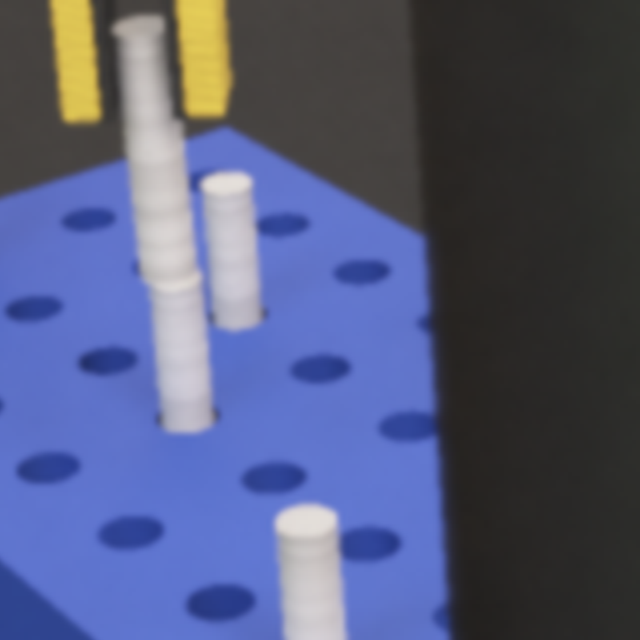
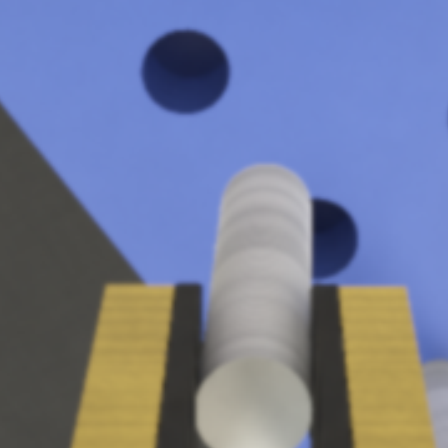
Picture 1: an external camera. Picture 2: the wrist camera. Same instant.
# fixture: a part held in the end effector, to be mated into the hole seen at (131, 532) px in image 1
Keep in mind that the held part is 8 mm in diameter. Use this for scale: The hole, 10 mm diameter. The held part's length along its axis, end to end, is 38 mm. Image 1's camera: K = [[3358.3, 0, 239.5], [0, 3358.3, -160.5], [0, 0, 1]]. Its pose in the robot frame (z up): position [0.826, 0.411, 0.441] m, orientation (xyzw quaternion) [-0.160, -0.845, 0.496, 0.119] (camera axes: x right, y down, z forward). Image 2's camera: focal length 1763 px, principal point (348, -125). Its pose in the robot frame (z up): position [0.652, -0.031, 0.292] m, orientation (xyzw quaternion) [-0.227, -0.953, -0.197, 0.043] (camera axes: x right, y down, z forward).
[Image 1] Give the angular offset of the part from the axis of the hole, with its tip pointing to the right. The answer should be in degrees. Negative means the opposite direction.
+1

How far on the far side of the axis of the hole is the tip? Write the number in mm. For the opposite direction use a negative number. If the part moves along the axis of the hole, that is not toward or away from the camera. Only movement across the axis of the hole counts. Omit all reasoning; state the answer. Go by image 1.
-1

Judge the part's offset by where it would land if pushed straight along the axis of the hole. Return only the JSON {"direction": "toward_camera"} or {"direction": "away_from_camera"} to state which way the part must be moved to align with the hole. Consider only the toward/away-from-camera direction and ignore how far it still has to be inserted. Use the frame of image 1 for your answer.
{"direction": "away_from_camera"}

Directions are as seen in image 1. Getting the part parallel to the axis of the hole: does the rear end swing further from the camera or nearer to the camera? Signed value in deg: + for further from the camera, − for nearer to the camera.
0
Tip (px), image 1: (169, 273)
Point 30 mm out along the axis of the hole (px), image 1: (113, 347)
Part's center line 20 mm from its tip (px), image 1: (154, 144)
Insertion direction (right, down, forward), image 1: [0.07, 0.95, 0.31]
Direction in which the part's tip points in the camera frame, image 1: [0.10, 0.95, 0.31]
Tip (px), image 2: (265, 206)
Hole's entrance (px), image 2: (185, 72)
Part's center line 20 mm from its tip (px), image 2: (260, 301)
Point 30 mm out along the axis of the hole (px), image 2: (171, 165)
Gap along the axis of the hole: 41 mm
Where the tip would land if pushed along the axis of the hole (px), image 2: (265, 69)
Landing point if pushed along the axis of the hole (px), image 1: (192, 529)
